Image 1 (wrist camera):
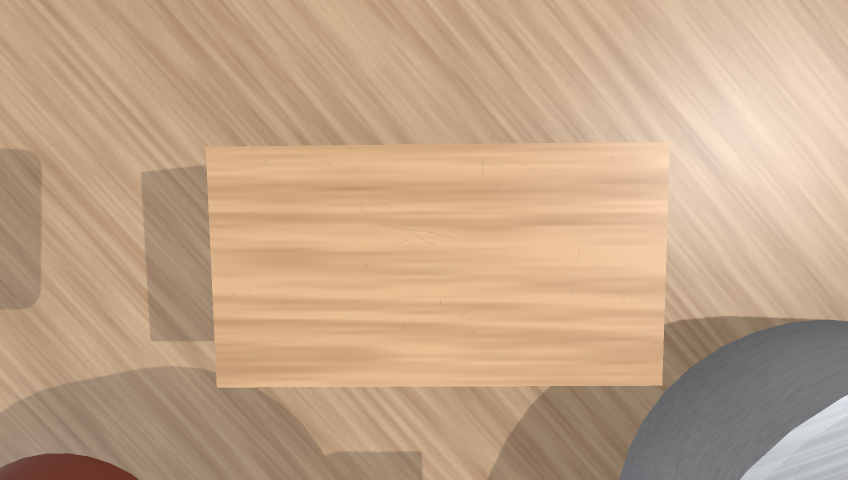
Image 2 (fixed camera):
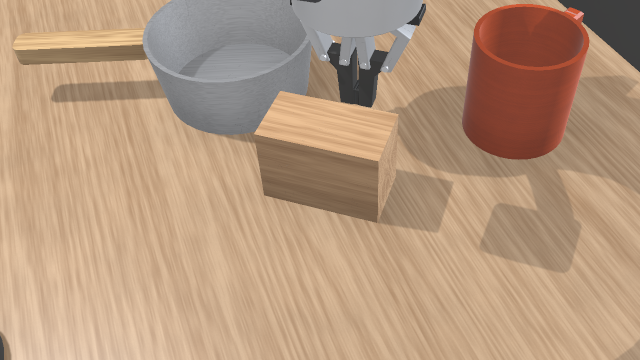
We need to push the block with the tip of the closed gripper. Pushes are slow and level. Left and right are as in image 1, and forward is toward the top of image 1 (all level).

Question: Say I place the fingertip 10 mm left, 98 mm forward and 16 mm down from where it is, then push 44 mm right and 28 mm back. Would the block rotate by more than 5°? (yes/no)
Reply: yes
